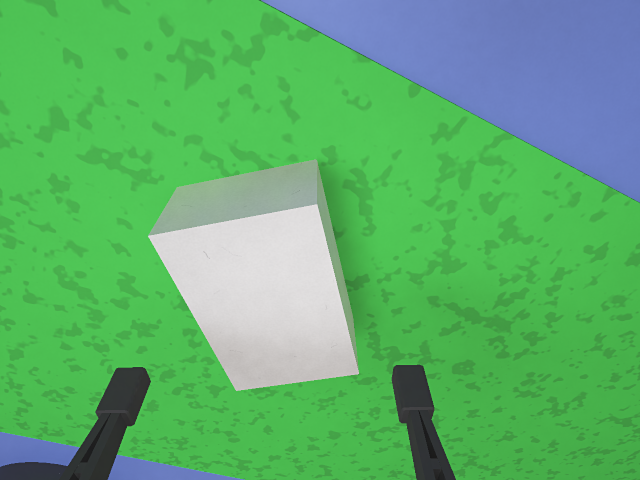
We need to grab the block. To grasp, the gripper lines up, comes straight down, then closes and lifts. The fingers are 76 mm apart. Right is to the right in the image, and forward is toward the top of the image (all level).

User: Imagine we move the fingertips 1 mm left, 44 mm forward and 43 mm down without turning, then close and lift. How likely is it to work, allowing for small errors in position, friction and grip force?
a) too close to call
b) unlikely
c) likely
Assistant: a

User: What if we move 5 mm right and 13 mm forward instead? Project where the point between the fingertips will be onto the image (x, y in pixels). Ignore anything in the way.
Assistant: (283, 346)

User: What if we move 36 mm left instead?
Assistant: (154, 373)
